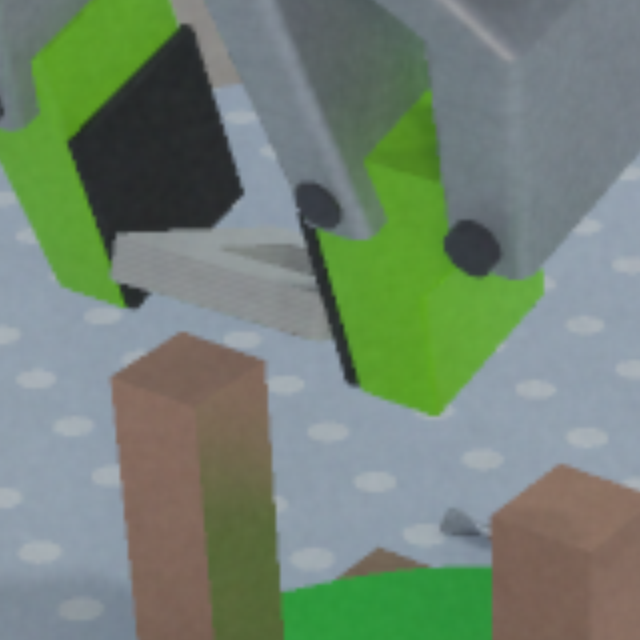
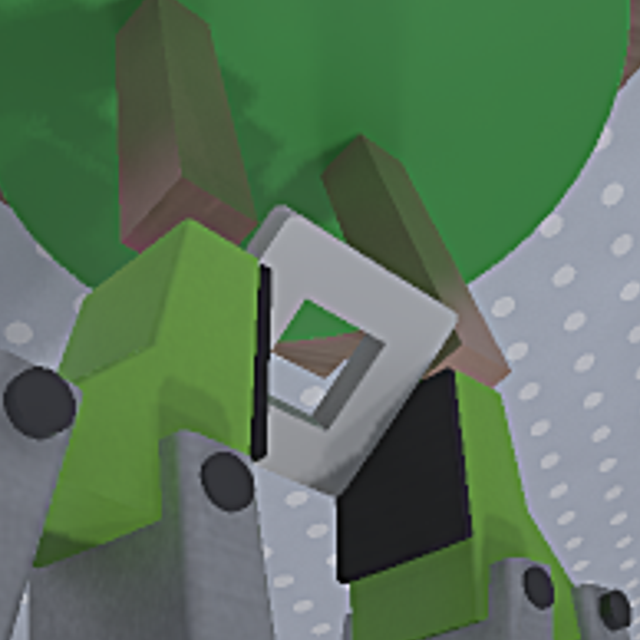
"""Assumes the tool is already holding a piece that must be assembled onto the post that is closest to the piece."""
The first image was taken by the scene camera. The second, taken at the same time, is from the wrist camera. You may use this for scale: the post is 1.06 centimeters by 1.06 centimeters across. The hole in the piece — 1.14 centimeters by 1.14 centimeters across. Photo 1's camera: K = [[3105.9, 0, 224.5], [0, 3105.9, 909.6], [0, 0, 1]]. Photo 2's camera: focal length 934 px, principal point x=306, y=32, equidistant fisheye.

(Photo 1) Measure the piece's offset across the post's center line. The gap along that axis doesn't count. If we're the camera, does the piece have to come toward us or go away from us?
away from us
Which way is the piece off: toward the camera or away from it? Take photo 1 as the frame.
Toward the camera, 9 mm.
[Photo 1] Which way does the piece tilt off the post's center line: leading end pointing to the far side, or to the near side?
Near side
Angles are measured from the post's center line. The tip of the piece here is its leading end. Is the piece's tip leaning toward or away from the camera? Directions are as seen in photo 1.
It's leaning toward the camera.
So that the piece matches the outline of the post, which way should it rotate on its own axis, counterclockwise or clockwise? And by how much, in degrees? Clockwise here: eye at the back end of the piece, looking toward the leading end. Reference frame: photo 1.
0°
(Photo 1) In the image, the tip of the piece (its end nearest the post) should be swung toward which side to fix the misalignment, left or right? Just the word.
right
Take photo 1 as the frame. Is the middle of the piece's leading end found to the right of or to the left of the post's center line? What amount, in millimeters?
10 mm right
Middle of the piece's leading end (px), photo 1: x=291, y=303
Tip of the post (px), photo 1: x=187, y=368
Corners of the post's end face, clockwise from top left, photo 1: x=109, y=376, x=181, y=330, x=265, y=360, x=194, y=407
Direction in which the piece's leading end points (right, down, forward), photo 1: [-0.15, 0.92, 0.36]
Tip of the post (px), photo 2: x=189, y=233
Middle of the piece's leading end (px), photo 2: x=300, y=352
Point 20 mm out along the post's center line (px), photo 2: x=209, y=361
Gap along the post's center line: 11 mm
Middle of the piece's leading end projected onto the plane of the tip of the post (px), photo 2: x=283, y=287
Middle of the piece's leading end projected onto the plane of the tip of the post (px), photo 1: x=297, y=407
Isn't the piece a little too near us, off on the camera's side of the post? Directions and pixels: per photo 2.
No
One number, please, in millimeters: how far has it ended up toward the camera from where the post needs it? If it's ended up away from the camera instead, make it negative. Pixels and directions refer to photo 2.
-10 mm
